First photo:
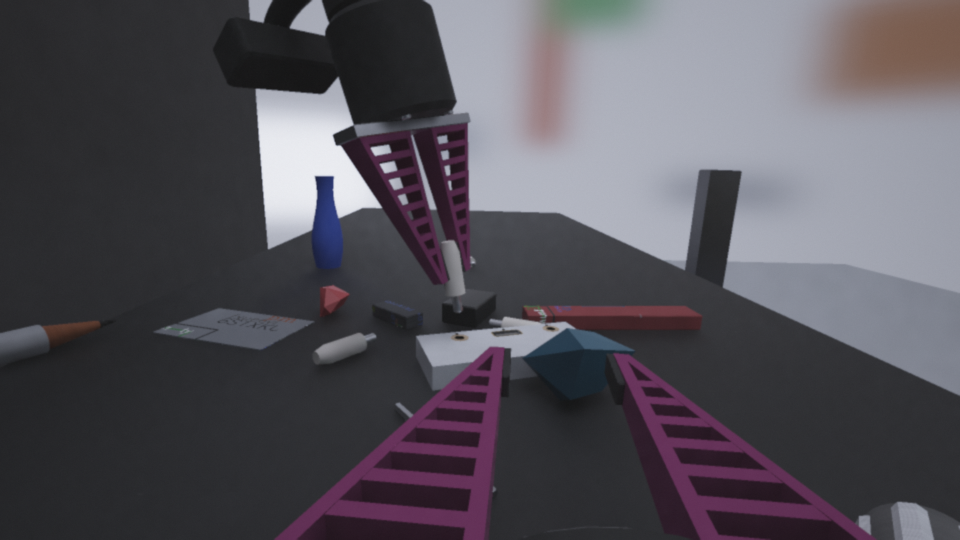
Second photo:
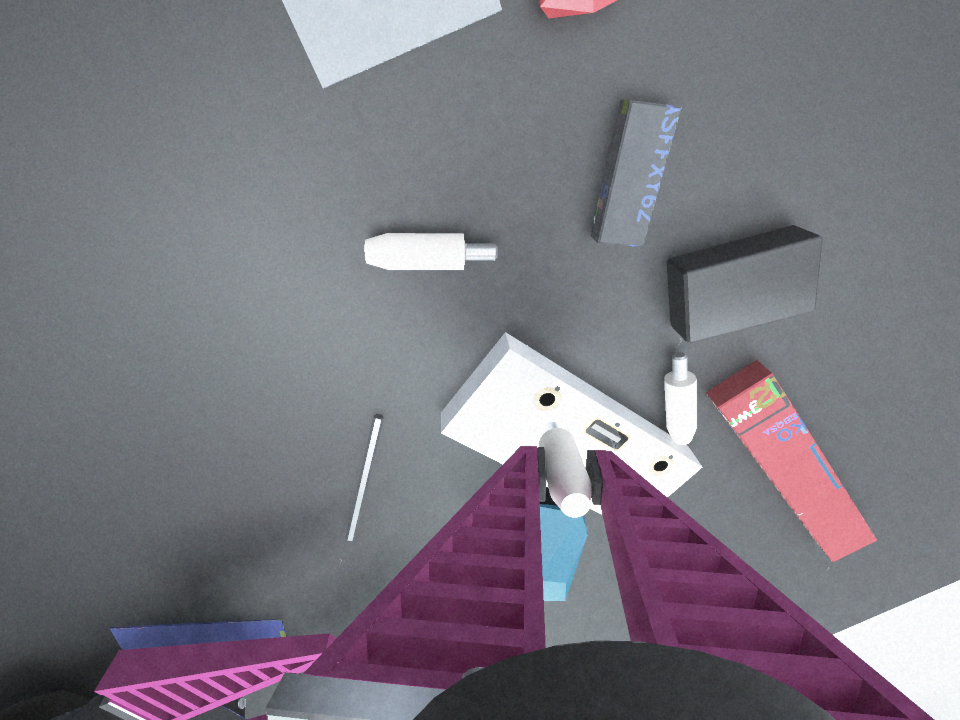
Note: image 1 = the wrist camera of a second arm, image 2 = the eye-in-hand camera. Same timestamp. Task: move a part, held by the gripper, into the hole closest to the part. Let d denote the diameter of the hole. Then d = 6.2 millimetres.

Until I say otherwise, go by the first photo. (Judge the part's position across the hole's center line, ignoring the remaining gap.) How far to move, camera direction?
1.3 mm away from the camera.

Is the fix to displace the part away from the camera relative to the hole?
Yes

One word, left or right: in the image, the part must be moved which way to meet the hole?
right

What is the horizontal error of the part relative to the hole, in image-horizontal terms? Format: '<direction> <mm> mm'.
left 1.2 mm

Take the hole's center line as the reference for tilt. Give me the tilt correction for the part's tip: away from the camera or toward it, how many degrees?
Away from the camera, 3°

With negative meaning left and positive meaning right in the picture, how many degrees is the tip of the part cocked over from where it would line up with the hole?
10°

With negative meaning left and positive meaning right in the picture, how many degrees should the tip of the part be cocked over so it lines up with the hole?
-10°
